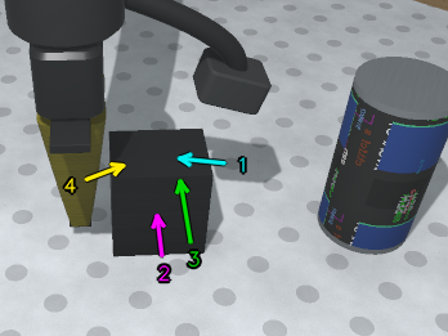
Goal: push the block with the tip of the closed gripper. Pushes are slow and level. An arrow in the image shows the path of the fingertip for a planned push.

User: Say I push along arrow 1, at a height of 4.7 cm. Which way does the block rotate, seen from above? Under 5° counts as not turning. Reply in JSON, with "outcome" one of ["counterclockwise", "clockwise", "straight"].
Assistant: {"outcome": "counterclockwise"}
